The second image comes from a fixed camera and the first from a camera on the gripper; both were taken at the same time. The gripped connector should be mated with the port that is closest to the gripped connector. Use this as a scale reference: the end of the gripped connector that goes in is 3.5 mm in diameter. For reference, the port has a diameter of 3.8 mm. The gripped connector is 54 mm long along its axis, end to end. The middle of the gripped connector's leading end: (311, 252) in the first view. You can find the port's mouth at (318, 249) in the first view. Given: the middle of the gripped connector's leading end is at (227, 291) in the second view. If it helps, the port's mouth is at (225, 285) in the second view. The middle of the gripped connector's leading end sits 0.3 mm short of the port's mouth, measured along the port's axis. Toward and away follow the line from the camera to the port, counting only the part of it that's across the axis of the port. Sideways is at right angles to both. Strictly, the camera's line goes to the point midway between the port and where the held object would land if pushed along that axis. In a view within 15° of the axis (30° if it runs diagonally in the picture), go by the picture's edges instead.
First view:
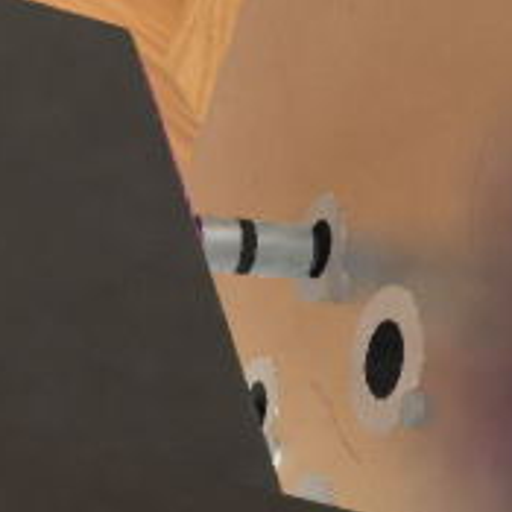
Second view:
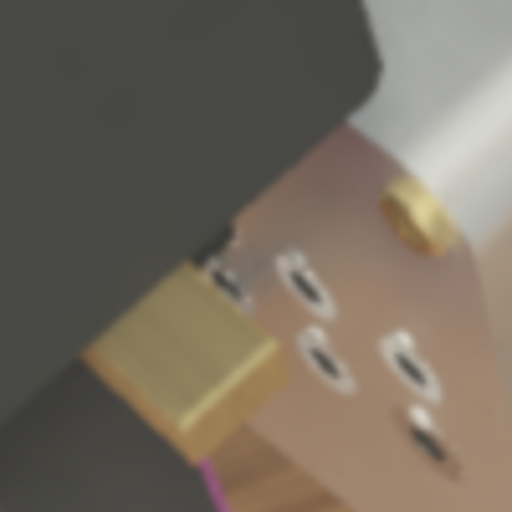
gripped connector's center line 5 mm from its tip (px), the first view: (235, 245)
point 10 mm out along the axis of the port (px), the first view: (169, 221)
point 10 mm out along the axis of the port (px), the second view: (143, 361)
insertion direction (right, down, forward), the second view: [0.65, -0.60, 0.46]
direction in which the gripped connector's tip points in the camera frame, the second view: [0.57, -0.65, 0.50]
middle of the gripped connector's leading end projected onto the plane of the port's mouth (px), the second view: (230, 289)
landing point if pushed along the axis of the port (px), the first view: (315, 253)
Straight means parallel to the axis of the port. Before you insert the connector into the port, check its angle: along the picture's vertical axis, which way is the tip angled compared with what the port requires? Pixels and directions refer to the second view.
Up
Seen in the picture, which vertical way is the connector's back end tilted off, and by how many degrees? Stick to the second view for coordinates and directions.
Down, 5°
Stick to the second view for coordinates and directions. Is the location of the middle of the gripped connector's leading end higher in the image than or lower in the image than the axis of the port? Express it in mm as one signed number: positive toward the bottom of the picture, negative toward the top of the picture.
1
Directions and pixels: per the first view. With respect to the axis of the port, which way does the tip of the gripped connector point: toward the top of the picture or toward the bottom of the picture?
up
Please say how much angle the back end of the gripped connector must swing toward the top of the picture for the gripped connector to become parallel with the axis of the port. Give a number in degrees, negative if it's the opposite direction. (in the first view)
5
